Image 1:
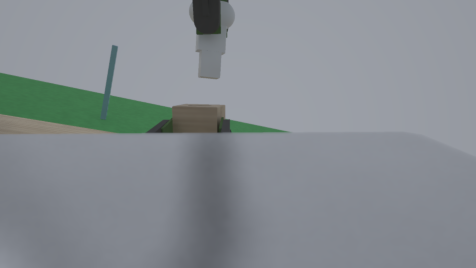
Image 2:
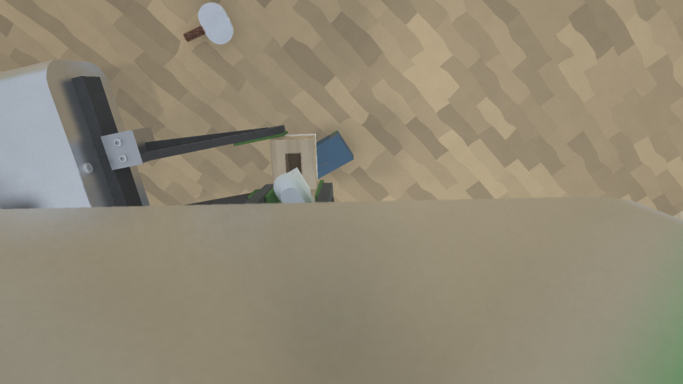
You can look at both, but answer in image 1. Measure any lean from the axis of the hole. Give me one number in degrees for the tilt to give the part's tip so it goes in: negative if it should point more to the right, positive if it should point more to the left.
-3°
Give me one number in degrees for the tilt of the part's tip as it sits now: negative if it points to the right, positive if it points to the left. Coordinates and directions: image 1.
+3°
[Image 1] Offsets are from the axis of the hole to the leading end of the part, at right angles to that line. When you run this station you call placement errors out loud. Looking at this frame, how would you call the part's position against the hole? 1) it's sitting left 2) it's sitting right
2
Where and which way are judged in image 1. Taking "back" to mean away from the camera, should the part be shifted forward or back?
forward
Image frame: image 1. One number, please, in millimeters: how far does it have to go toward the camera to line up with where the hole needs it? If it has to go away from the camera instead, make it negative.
+1.1 mm
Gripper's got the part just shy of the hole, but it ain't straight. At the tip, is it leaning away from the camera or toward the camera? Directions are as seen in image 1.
Toward
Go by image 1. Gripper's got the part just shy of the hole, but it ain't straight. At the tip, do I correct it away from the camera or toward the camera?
Away
